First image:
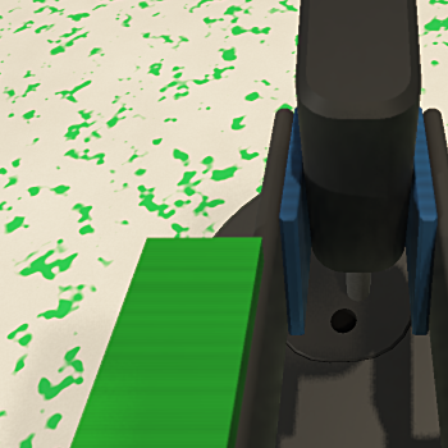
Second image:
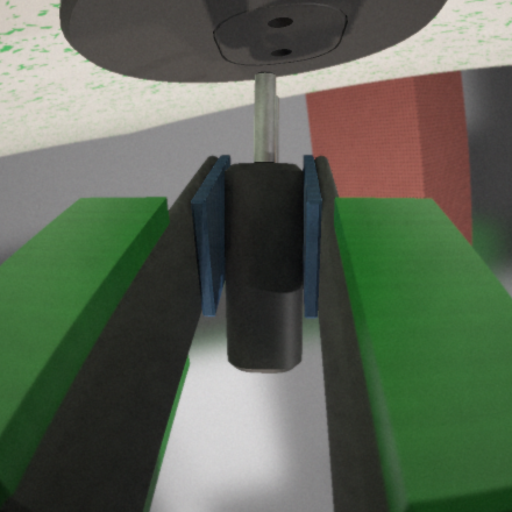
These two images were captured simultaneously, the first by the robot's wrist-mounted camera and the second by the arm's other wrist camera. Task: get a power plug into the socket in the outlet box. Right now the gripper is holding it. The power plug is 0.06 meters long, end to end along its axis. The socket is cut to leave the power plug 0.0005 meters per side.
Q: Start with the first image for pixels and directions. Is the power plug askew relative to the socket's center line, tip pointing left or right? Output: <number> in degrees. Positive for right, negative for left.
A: -7

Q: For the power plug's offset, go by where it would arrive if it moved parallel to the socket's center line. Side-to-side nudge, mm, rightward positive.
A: -4.3 mm

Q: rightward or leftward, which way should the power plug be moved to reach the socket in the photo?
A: leftward

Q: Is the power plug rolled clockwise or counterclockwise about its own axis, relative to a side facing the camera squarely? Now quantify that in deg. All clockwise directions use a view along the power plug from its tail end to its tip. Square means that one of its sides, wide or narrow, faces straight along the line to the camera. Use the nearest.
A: 0°
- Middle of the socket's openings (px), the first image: (344, 278)
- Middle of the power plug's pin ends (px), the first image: (358, 248)
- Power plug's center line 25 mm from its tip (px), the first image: (358, 173)
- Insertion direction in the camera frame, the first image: [0.13, 0.56, 0.82]
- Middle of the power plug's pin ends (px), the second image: (268, 85)
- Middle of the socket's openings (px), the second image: (281, 39)
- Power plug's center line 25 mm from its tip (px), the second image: (267, 196)
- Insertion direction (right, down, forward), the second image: [-0.12, -0.99, -0.05]
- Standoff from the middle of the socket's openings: 10.6 mm
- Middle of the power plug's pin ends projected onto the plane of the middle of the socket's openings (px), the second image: (262, 42)
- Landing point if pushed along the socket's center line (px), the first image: (365, 273)

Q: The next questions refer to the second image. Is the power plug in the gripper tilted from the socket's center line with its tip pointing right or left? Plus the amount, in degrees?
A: 7° right

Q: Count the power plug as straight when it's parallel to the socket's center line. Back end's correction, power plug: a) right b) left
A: a

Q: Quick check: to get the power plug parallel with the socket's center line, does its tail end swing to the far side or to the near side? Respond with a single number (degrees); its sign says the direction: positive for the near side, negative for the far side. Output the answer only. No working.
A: 0

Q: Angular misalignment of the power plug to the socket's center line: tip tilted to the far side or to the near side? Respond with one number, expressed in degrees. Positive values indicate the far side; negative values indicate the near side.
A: 0
